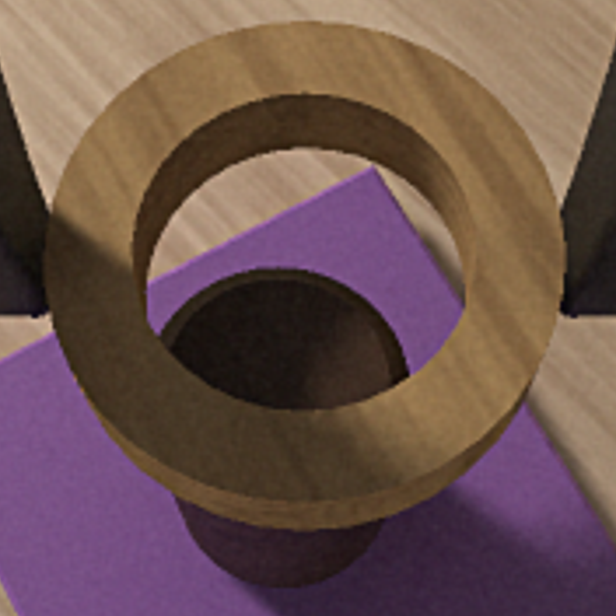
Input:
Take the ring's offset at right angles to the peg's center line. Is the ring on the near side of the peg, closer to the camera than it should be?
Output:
No
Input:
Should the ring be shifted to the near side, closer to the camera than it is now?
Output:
Yes
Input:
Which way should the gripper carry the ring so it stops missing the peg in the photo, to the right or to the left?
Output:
It should carry it to the left.
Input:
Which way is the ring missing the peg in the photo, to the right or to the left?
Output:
It's missing it to the right.
